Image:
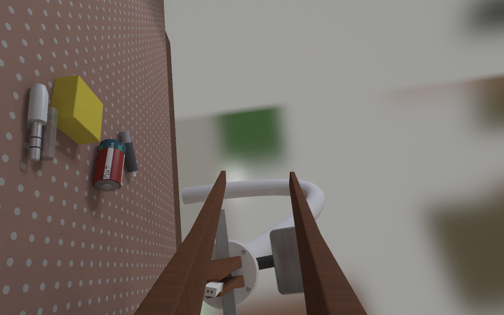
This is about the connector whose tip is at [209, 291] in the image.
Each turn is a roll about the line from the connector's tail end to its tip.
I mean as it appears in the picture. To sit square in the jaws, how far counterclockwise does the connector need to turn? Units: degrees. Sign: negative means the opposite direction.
17
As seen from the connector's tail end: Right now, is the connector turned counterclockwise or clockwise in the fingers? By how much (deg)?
Counterclockwise, 17°
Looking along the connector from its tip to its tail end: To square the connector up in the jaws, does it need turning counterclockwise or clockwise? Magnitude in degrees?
Counterclockwise, 17°
